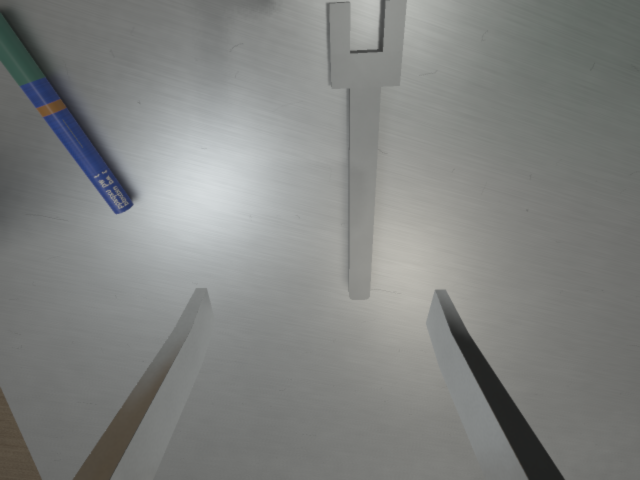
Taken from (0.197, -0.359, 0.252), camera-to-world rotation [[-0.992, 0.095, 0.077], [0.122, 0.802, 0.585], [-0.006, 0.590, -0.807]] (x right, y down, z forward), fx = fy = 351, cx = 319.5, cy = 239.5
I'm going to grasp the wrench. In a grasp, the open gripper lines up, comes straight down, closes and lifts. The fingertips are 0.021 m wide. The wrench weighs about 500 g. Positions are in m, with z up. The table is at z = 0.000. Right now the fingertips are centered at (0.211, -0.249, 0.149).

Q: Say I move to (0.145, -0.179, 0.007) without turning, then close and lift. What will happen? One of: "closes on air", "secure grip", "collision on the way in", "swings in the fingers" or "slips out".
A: collision on the way in

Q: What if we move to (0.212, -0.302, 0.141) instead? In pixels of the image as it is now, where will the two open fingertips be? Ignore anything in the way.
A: (167, 186) and (430, 187)

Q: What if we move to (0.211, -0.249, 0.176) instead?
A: (191, 362) and (449, 364)

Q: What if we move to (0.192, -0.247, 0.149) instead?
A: (255, 305) and (474, 307)

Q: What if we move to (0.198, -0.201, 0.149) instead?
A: (265, 370) and (450, 371)
